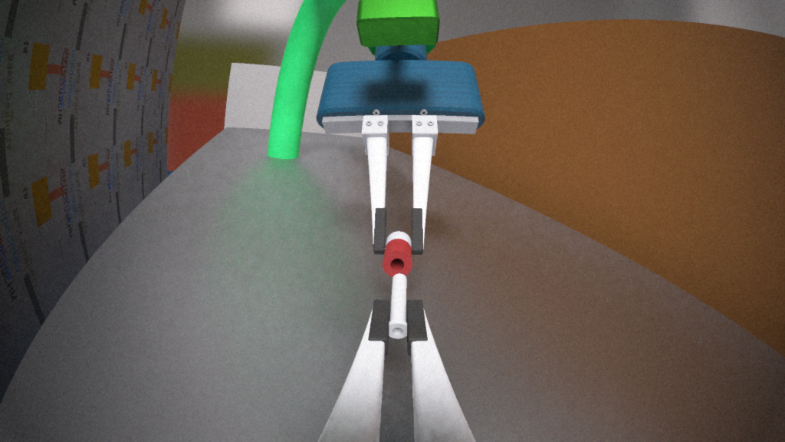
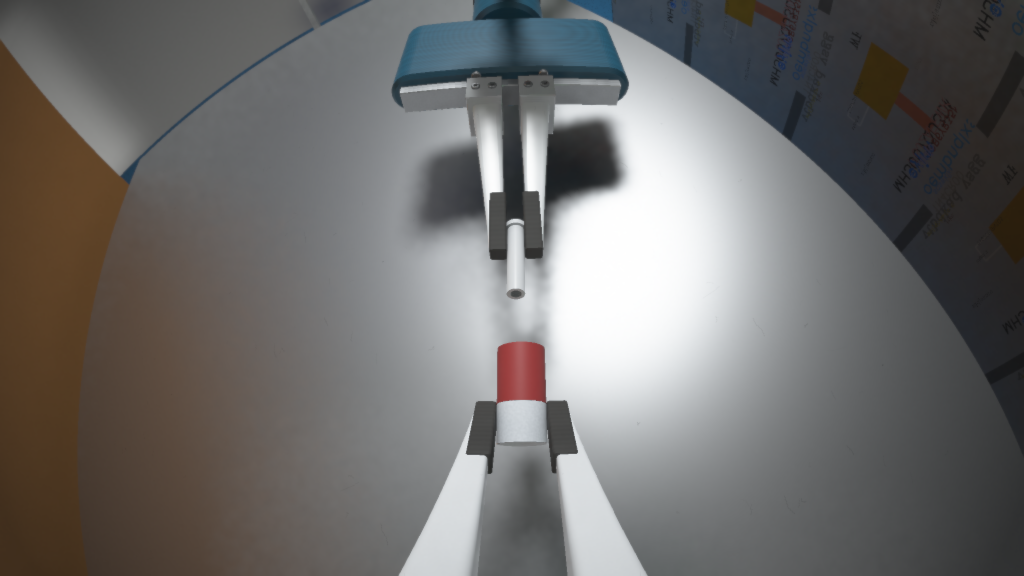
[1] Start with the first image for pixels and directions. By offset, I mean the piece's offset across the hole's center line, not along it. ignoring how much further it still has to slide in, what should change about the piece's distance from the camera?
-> make it farther

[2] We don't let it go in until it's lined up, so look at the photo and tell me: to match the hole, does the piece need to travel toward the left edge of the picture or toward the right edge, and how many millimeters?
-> Toward the left edge, 1.5 mm

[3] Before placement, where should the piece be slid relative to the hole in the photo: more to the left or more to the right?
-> It should be slid more to the left.

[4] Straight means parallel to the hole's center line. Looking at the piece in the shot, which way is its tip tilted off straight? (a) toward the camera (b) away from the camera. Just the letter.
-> a

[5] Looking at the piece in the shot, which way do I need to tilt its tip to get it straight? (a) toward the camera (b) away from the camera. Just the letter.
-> b

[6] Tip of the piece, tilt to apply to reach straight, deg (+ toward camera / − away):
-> -10°
